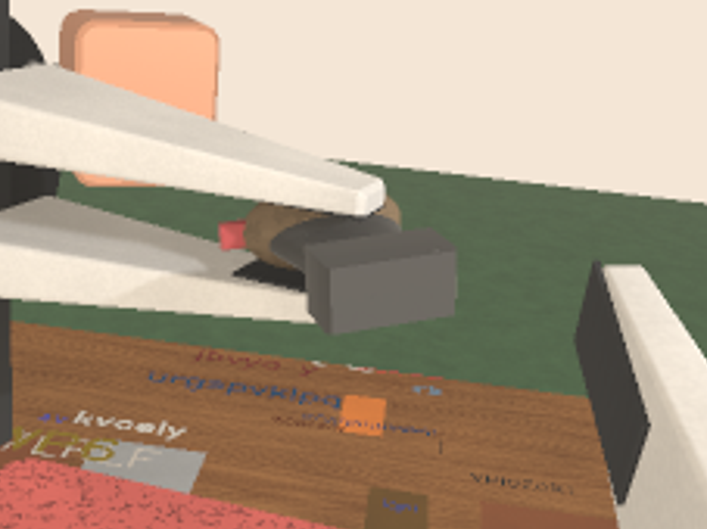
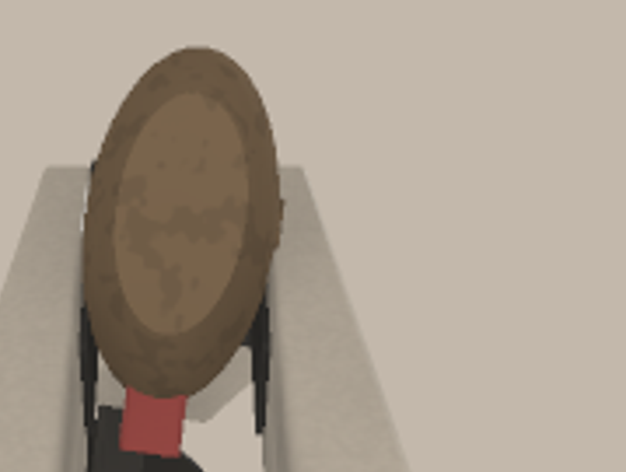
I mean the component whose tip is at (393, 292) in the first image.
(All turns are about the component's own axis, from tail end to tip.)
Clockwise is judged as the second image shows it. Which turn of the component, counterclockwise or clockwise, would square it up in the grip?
counterclockwise
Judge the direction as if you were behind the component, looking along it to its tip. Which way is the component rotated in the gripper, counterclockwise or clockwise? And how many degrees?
8° clockwise
